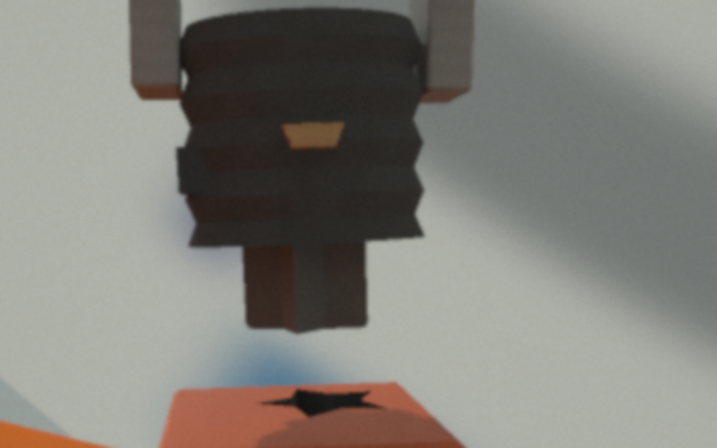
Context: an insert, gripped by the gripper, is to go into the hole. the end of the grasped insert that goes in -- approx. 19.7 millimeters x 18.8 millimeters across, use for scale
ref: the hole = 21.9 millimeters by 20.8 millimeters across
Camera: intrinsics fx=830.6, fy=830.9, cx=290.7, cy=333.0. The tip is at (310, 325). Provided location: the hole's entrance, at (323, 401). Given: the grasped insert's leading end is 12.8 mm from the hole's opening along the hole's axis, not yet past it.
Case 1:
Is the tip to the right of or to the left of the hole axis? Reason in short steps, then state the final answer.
Tip at (310, 325), hole at (323, 401)
Gap along the axis ≈ 12.8 mm
Pushed straight in, it lands at (311, 403)
Its miss has a component of 12.4 px left
Scale that way ≈ 6.1 px/mm
Offset = 12.4 / 6.1 = 2.0 mm
Final answer: left
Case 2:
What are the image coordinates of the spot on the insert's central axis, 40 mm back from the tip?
(300, 68)
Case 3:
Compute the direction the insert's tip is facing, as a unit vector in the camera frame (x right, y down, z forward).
[0.04, 0.99, 0.14]
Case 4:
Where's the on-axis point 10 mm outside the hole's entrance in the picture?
(322, 341)
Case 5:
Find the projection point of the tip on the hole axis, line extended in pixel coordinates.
(322, 324)
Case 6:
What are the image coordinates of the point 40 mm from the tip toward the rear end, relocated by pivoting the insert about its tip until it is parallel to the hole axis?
(306, 68)
